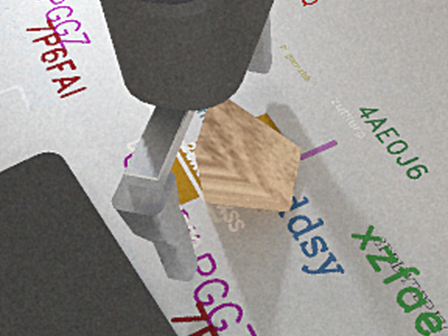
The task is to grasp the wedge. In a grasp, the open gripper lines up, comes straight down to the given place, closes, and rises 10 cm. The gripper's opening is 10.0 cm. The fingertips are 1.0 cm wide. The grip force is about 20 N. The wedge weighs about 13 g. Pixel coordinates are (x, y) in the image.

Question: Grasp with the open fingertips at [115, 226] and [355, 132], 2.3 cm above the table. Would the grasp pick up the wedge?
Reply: No
